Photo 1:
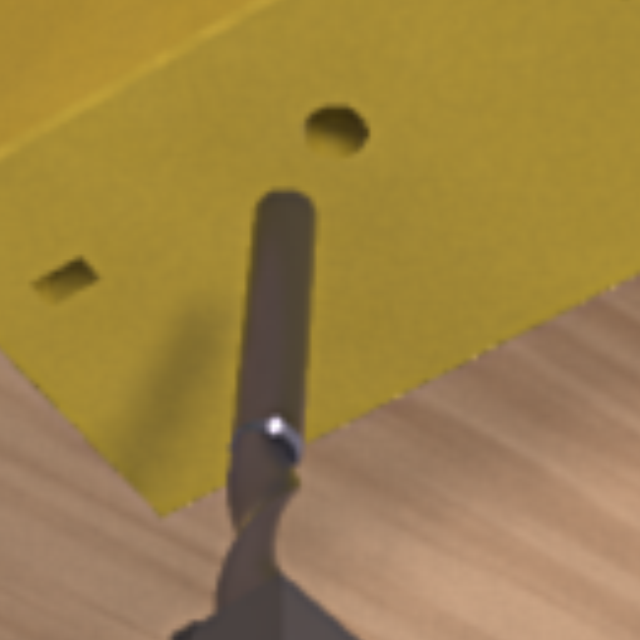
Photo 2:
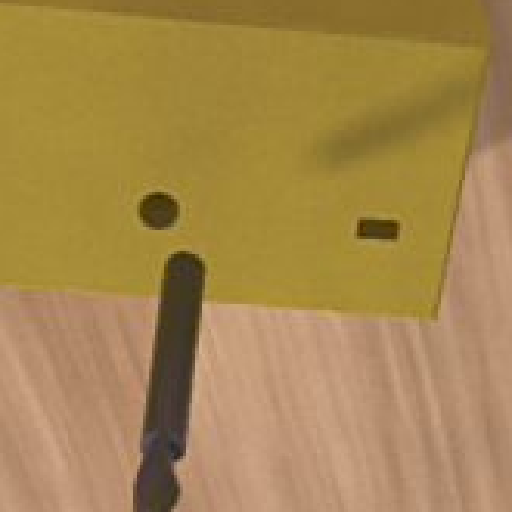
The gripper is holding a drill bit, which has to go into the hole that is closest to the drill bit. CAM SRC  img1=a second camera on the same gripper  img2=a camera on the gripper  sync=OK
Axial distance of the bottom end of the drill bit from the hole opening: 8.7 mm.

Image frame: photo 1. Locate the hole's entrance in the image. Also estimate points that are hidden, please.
(335, 132)

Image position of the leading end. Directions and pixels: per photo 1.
(285, 213)

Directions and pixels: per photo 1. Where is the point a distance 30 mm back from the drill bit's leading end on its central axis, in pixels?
(264, 471)

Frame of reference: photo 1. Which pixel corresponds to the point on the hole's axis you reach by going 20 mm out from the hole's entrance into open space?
(330, 305)

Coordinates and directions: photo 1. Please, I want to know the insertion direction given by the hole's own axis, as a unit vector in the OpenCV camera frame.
[-0.01, -0.60, 0.80]

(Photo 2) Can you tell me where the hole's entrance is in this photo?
(158, 211)

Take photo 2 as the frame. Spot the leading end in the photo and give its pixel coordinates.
(185, 266)

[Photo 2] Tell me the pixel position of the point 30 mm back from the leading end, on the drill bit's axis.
(160, 465)

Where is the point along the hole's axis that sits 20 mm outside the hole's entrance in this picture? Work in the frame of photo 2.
(151, 316)

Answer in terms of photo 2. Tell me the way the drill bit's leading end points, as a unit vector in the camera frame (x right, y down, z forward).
[0.04, -0.65, 0.75]

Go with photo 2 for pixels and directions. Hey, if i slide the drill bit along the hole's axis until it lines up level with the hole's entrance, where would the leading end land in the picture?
(187, 222)

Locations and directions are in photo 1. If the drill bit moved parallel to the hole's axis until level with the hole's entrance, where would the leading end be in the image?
(289, 141)

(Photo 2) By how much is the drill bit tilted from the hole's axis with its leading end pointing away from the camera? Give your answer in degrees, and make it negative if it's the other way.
-5

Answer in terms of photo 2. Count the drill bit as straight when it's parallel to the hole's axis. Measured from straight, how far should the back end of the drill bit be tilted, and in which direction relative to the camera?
5°, toward the camera

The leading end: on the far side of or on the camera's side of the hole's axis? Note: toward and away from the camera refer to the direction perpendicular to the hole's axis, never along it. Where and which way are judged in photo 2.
far side

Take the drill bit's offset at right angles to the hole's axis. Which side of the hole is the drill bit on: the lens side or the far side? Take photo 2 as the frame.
the far side

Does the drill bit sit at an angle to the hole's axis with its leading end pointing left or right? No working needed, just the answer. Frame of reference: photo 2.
right

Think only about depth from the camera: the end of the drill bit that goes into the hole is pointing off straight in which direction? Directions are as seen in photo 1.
Away from the camera

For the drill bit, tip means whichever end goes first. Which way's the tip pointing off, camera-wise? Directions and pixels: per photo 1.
Away from the camera.
